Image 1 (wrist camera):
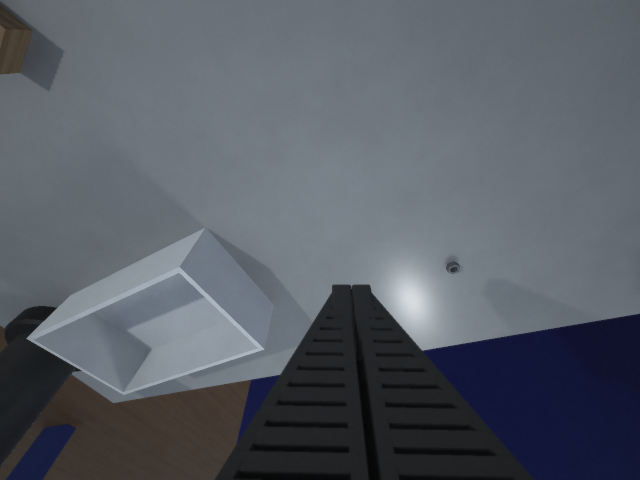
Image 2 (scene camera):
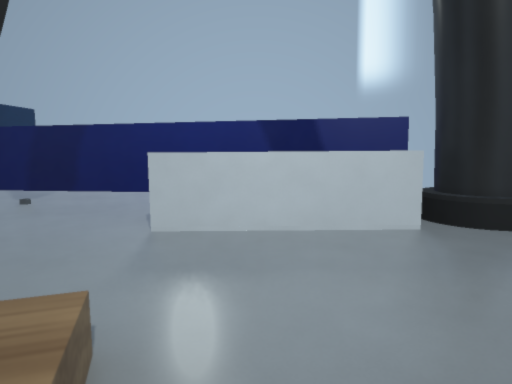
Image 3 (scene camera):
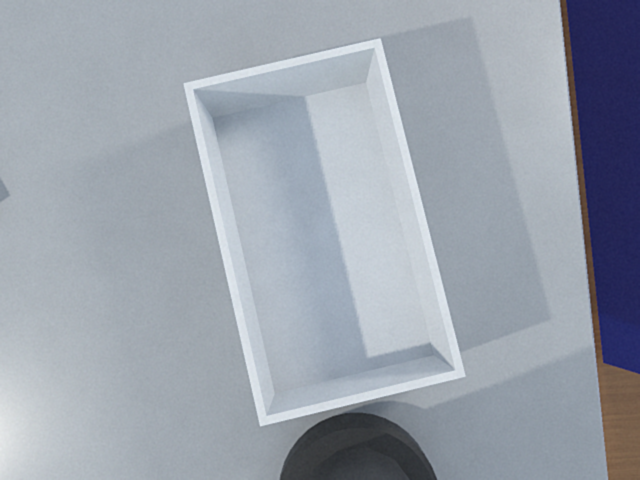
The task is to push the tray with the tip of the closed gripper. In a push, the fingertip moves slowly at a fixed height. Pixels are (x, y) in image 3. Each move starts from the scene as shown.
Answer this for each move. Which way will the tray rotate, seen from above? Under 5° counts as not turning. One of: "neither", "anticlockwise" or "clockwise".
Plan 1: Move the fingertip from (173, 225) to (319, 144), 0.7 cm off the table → clockwise
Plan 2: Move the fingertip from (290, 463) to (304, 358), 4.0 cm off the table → neither
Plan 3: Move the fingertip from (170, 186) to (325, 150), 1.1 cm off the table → clockwise
